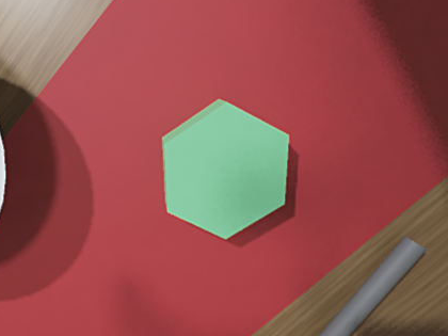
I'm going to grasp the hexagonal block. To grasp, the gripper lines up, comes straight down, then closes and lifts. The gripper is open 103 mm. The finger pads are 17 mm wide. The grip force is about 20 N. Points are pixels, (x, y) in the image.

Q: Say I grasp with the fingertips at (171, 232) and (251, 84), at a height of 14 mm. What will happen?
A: It's held firmly, and lifts cleanly.
